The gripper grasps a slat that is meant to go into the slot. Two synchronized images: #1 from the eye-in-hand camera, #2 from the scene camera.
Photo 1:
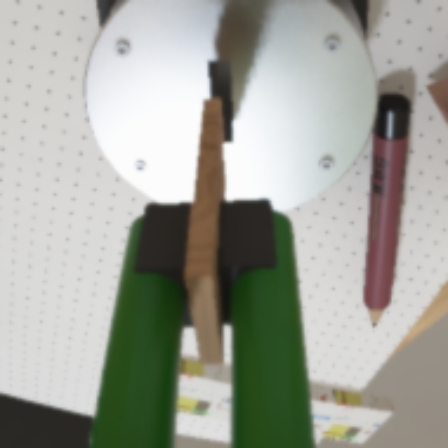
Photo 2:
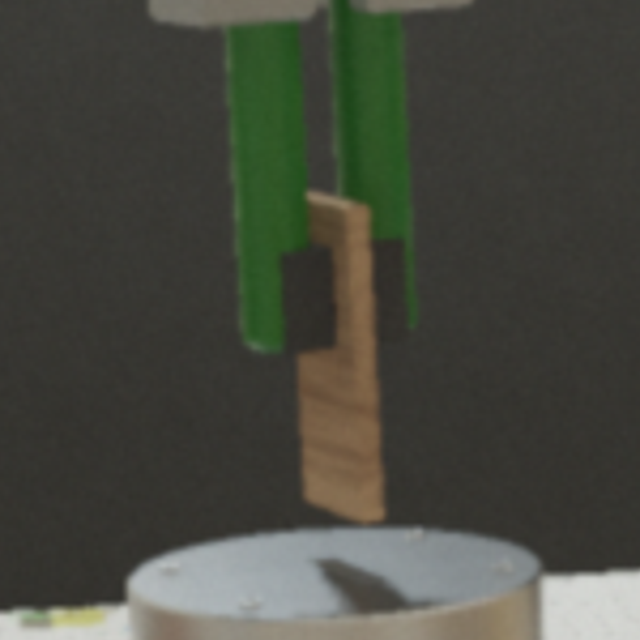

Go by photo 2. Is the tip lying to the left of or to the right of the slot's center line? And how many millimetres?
0.7 mm left
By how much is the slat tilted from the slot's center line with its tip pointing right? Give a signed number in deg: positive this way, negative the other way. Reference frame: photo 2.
1
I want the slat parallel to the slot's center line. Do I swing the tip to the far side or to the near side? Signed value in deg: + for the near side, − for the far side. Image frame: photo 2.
2
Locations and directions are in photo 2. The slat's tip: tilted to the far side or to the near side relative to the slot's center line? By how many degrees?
2° to the far side
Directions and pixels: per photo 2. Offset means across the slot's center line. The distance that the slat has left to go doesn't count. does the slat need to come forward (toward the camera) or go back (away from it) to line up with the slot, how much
forward, 4.1 mm
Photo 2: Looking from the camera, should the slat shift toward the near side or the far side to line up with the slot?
Near side
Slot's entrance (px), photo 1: (221, 103)
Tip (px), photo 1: (215, 139)
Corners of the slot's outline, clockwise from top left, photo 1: (206, 60), (230, 59), (234, 143), (212, 144)
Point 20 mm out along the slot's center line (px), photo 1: (216, 145)
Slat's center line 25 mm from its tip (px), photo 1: (211, 198)
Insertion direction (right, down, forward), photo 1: [0.00, -0.59, 0.81]
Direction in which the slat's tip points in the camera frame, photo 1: [-0.03, -0.57, 0.82]
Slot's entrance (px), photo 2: (349, 571)
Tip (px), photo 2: (343, 510)
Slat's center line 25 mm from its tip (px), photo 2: (337, 386)
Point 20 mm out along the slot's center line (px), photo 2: (346, 471)
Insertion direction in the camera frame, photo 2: [0.02, 0.99, 0.14]
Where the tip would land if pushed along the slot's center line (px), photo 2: (345, 566)
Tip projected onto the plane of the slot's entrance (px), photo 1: (217, 116)
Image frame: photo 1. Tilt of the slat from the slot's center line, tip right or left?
Left
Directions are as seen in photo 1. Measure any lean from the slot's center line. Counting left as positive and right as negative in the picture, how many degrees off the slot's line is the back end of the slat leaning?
-2°
